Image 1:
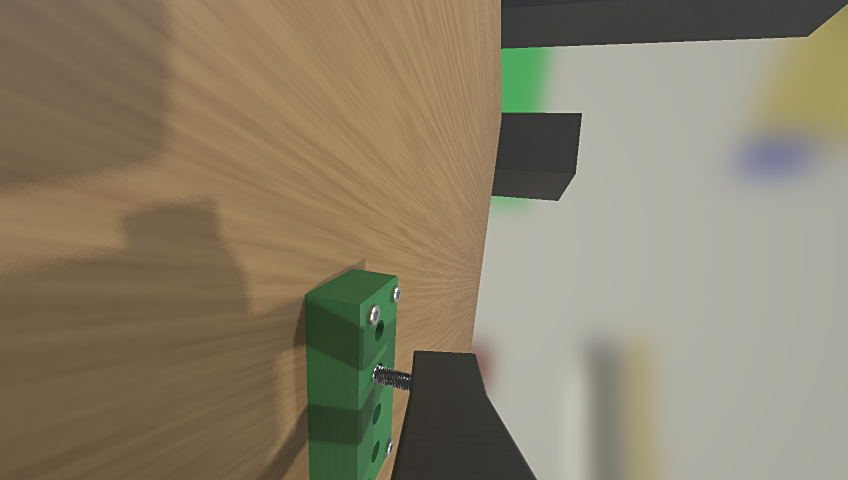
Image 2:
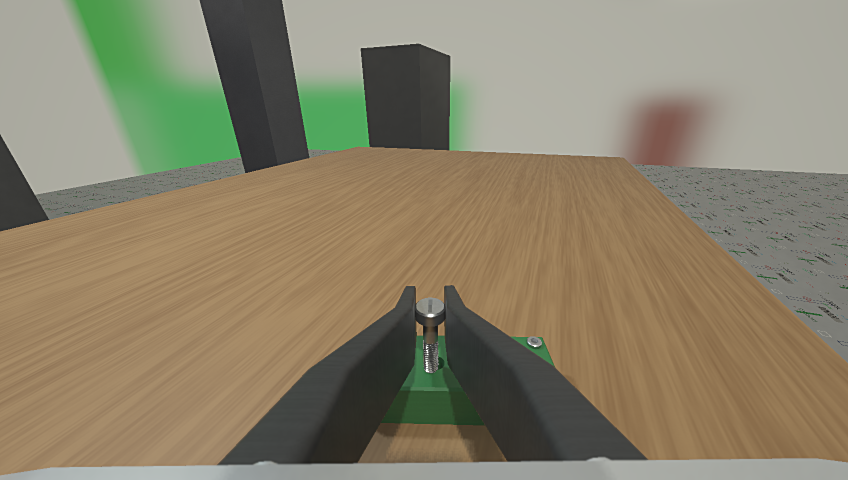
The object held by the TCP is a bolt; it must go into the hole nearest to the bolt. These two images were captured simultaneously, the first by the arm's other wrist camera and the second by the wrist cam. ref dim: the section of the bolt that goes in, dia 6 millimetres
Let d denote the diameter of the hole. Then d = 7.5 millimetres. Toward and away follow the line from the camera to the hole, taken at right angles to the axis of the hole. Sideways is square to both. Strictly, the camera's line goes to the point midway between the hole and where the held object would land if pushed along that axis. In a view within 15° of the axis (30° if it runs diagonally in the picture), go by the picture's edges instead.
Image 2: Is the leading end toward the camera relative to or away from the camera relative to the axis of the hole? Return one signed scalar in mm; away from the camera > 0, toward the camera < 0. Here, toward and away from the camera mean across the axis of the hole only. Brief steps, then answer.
Image 2: leading end at (431, 367), hole at (435, 362)
Image 1: leading end at (375, 373), hole at (378, 373)
Let g be the gap along the axis, d the offset away from image 2's camera, and s the offset to the right in image 2
s ≈ -1.9 mm
In image 2 it looks -1.9 mm out along the axis: 0.69 g + 0.72 d + 0.01 s = -1.9
In image 1 it looks -1.0 mm out along the axis: 0.95 g + 0.25 d + 0.21 s = -1.0
Solving: g = 0.1 mm, d = -2.7 mm
Answer: -2.7

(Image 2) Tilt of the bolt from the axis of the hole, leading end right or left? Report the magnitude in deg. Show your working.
Leading end at (431, 367)
30 mm back along its center line: (430, 307)
If it were straight, that would be at (430, 307)
The difference has a component of 0.0 px left
At about 2.73 px/mm, that's 0.0 / 2.73 = 0.0 mm
Its rear end leans asin(0.0 / 30) = 0° that way
Answer: 0 degrees

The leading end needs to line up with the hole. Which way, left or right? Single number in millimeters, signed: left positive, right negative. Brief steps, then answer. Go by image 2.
Leading end at (431, 367), hole at (435, 362)
Gap along the axis ≈ 0.2 mm
Pushed straight in, it lands at (431, 368)
Its miss has a component of 4.7 px left
Scale that way ≈ 2.42 px/mm
Offset = 4.7 / 2.42 = 1.9 mm
Answer: -1.9
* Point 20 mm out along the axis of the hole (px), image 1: (431, 386)
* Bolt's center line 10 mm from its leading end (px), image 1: (402, 380)
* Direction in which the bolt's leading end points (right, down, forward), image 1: [-0.96, -0.12, 0.25]
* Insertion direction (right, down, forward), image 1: [-0.96, -0.12, 0.25]
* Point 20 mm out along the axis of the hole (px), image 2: (435, 324)
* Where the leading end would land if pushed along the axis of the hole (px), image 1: (374, 373)
